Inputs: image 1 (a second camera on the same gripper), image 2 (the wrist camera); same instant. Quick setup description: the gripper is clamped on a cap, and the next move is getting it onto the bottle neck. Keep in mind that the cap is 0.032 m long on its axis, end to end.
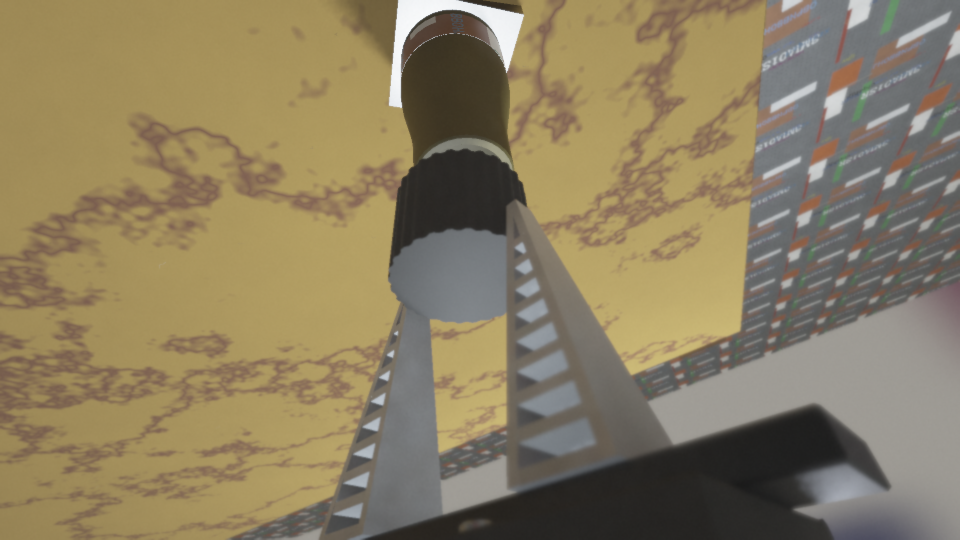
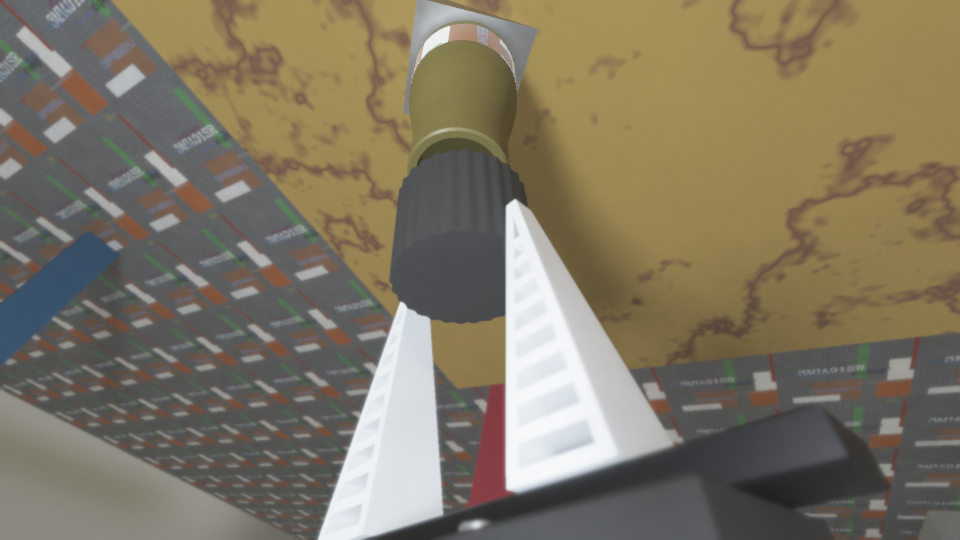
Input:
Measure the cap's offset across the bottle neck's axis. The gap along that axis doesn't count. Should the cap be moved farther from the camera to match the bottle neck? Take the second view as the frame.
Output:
No

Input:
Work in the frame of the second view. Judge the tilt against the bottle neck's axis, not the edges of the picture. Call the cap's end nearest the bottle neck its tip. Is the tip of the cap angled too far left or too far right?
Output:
Too far left

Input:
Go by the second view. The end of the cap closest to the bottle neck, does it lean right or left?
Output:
It leans left.

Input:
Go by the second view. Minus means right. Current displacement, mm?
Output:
-2.0 mm

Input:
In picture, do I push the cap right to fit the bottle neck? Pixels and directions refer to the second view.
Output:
No

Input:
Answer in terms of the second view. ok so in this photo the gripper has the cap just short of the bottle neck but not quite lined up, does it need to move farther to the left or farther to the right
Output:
farther to the left

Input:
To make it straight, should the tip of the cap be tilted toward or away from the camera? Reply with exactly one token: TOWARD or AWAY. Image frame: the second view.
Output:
AWAY

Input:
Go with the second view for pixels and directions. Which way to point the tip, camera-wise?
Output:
Away from the camera.
